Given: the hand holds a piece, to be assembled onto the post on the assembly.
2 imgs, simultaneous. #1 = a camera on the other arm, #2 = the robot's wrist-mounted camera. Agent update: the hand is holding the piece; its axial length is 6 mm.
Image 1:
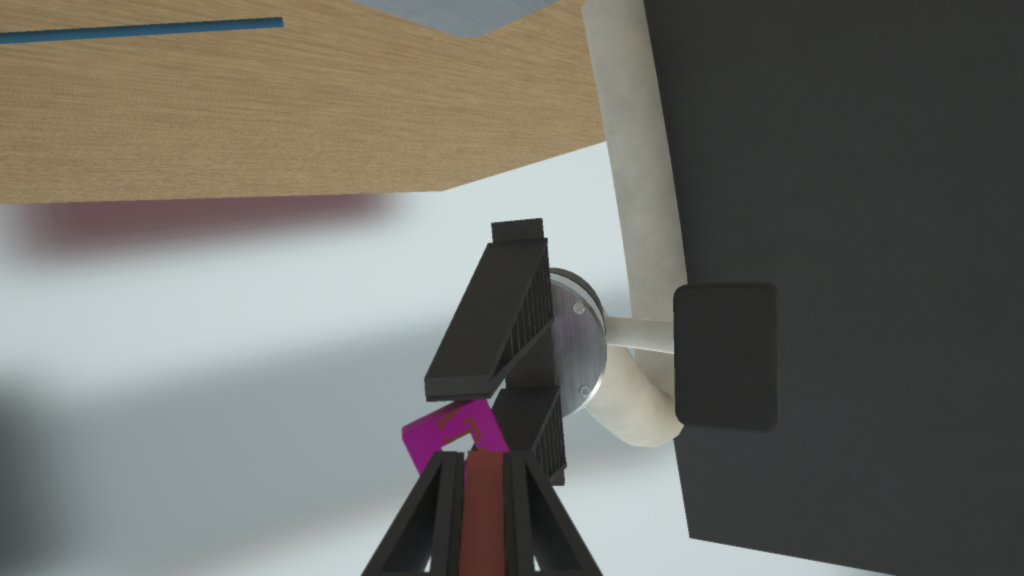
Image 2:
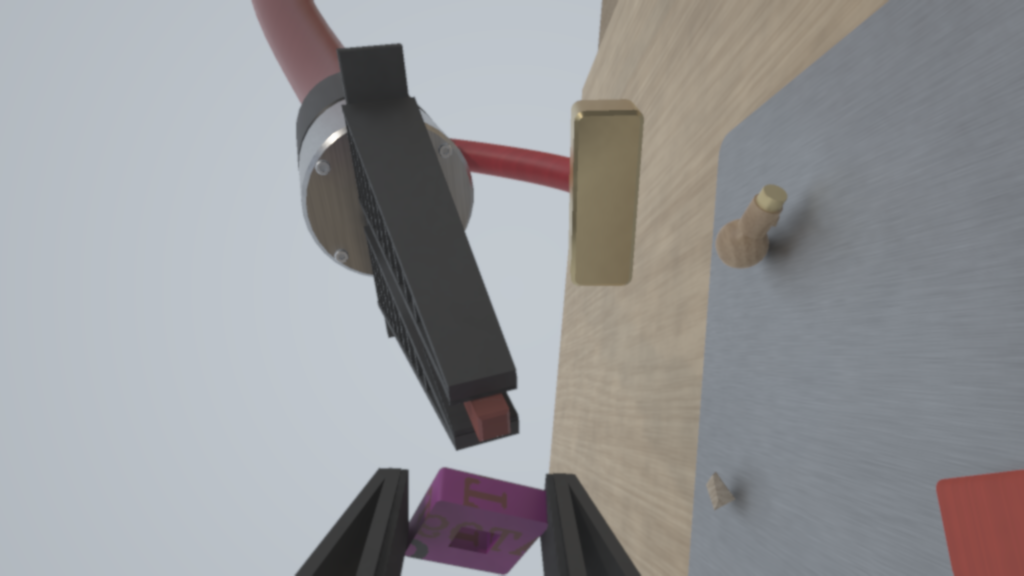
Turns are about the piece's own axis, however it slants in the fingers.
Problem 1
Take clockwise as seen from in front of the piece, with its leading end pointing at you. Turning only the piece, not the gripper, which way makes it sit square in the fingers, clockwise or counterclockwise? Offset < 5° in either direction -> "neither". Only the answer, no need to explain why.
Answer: clockwise
